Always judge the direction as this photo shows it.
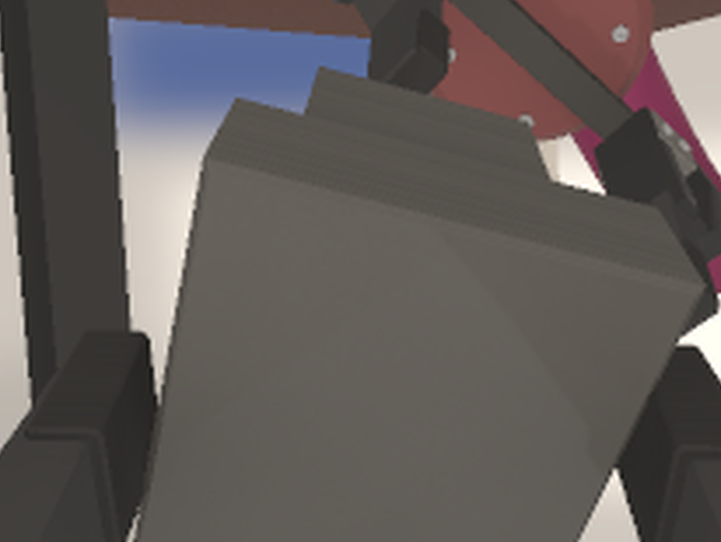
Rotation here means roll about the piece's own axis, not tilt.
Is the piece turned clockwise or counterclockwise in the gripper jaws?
clockwise
